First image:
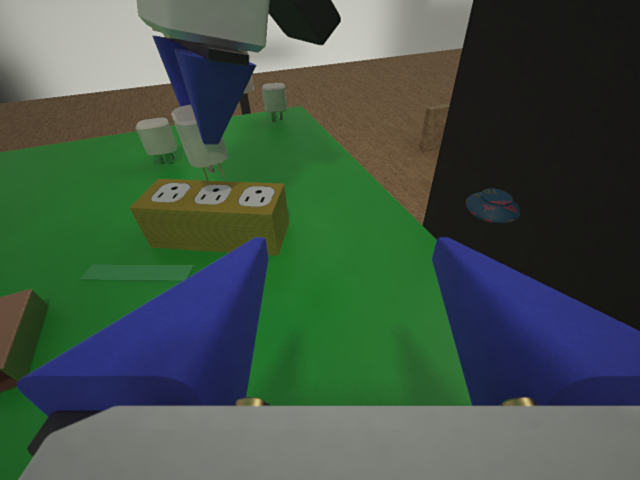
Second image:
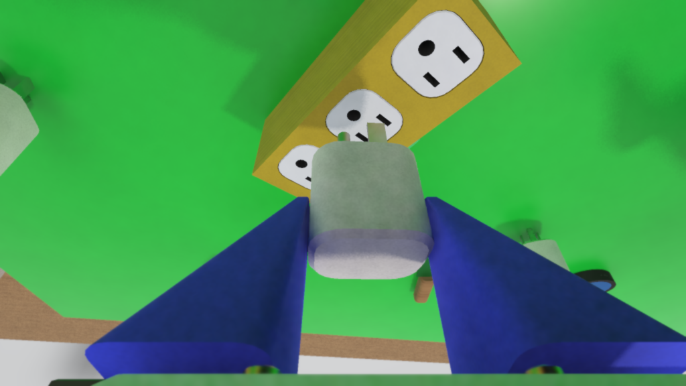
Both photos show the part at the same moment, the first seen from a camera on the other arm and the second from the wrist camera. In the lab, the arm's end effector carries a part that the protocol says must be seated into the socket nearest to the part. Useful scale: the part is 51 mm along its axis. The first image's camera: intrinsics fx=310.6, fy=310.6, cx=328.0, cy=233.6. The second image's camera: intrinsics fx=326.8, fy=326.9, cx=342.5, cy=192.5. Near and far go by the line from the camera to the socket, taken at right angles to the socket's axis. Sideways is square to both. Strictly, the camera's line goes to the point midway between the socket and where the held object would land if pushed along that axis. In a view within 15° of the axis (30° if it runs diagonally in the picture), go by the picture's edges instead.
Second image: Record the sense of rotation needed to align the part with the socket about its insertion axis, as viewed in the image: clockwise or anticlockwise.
clockwise

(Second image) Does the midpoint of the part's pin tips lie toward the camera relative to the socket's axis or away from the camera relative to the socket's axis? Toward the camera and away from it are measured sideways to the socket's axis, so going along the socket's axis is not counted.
Toward

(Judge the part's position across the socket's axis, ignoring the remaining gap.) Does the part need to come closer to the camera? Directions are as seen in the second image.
No.

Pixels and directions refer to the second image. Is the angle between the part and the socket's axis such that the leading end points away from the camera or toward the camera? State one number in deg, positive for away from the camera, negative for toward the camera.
-1
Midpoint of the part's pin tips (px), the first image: x=213, y=175
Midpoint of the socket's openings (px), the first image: x=213, y=193
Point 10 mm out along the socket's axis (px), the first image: x=209, y=183
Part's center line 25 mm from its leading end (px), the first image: x=204, y=146
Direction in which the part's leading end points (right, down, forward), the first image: [0.03, 0.73, 0.68]
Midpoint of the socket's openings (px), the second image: x=364, y=123
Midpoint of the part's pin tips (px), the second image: x=359, y=136
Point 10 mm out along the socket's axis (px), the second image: x=365, y=139
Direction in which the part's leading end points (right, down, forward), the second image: [-0.03, -0.79, 0.62]
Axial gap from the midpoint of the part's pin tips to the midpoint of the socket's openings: 1.44 cm
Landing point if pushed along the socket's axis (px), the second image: x=358, y=112
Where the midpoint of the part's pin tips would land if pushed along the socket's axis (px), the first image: x=218, y=190
